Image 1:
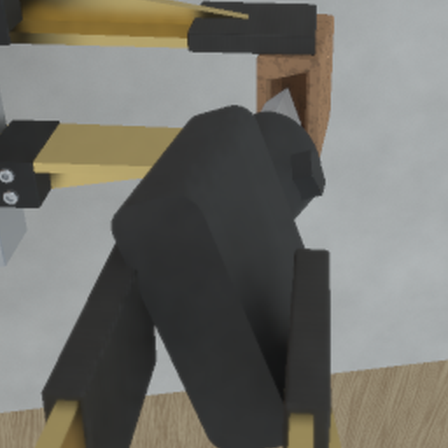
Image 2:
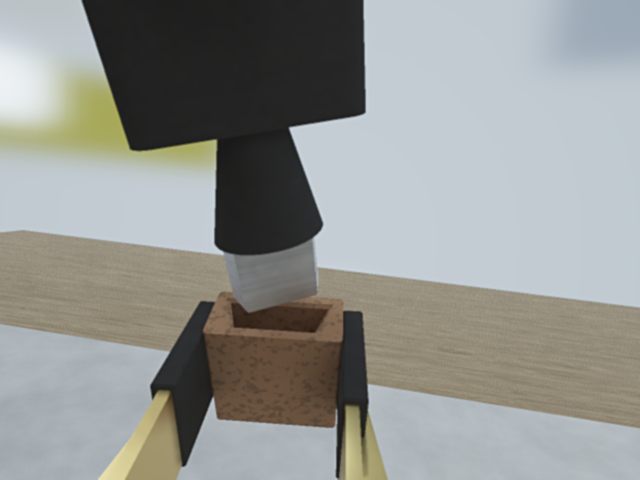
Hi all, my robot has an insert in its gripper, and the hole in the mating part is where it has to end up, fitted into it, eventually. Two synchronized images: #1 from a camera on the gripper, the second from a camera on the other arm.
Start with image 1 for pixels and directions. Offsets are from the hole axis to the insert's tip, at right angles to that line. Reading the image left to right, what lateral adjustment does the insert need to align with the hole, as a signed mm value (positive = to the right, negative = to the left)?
-2 mm
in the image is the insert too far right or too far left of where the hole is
too far right
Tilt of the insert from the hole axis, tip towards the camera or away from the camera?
Away
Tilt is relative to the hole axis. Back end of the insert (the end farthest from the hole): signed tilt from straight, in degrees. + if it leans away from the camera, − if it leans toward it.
-6°
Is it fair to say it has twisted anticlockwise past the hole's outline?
Yes
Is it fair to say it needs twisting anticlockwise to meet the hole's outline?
No
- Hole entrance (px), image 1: (287, 118)
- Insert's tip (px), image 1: (290, 130)
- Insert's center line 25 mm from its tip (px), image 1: (274, 168)
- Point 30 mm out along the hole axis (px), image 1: (267, 174)
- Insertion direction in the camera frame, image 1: [0.17, -0.46, 0.87]
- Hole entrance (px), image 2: (276, 315)
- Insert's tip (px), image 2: (280, 296)
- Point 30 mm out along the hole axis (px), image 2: (274, 221)
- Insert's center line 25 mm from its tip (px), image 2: (267, 217)
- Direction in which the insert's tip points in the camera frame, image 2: [0.08, 0.86, 0.51]
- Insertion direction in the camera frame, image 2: [-0.03, 0.86, 0.51]
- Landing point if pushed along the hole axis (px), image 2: (280, 310)
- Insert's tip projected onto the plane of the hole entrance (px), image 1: (293, 121)
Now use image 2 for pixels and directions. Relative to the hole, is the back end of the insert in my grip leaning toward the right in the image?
No
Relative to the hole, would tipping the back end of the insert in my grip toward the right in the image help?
Yes
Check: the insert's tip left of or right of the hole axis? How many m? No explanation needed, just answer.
0.001 m right
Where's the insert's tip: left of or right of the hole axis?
Right
